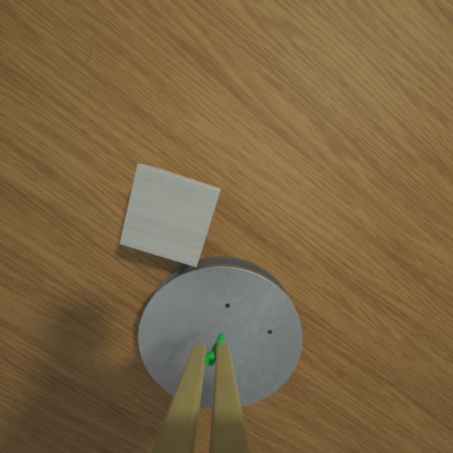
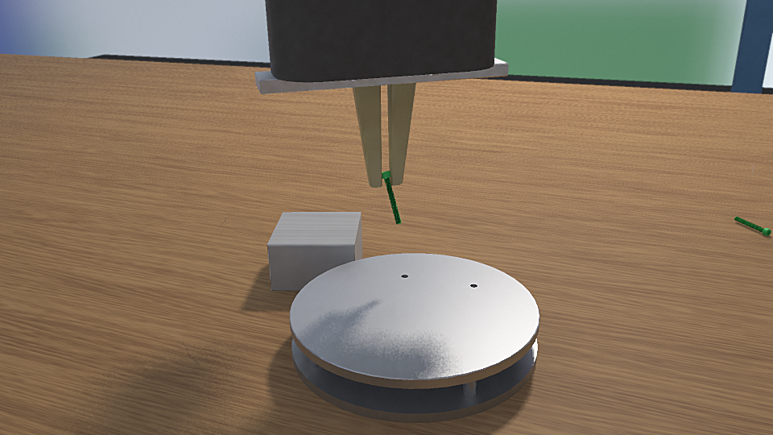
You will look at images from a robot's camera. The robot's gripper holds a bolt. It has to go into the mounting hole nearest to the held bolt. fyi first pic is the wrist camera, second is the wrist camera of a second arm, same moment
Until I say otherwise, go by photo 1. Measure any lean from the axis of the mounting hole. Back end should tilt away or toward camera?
away

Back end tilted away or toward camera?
toward

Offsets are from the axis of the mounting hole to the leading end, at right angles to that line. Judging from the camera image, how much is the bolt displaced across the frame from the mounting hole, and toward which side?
2.6 mm toward the left

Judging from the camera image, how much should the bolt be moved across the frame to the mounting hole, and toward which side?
2.6 mm toward the right

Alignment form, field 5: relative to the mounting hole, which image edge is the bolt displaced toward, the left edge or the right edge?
Left edge

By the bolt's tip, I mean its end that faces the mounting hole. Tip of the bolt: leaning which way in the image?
Right

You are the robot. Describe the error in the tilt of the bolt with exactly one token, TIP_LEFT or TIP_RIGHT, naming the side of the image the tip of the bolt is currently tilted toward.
TIP_RIGHT
